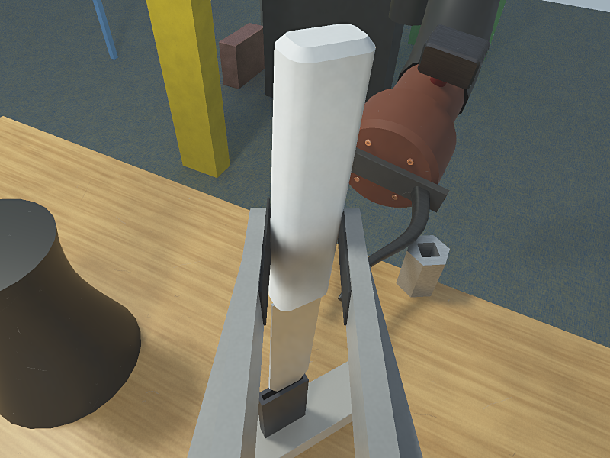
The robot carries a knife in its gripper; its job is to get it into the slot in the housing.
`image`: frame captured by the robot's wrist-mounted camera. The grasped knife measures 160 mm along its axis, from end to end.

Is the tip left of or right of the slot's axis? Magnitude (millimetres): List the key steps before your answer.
Tip at (287, 385), slot at (282, 387)
Gap along the axis ≈ 0.7 mm
Pushed straight in, it lands at (287, 386)
Its miss has a component of 5.0 px right
Scale that way ≈ 2.13 px/mm
Offset = 5.0 / 2.13 = 2.3 mm
Final answer: right, 2.3 mm
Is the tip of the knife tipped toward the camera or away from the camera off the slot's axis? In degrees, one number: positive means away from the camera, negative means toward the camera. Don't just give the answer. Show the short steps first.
If it were straight, the knife would be seen about 23° from end-on
It's seen about 23° from end-on
Its top leans 23 - 23 = 0°
Final answer: 0
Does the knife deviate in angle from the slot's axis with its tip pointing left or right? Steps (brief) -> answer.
Tip at (287, 385)
50 mm back along its center line: (294, 330)
If it were straight, that would be at (288, 331)
The difference has a component of 5.1 px right
At about 2.62 px/mm, that's 5.1 / 2.62 = 1.9 mm
Its top leans asin(1.9 / 50) = 2° that way, so its tip points left
Final answer: left
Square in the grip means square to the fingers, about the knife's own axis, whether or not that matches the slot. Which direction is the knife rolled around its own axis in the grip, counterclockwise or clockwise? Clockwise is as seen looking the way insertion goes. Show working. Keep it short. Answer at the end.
Across its tip, its midline runs from (277, 391) to (298, 379)
Square in the fingers, that would run from (275, 384) to (300, 385)
So it's rolled about 30° counterclockwise
Final answer: counterclockwise
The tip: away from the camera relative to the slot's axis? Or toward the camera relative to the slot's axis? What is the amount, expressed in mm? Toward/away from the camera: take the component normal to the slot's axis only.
away, 0.4 mm
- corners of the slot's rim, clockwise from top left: (261, 395), (301, 374), (303, 378), (263, 400)
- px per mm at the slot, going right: 2.1
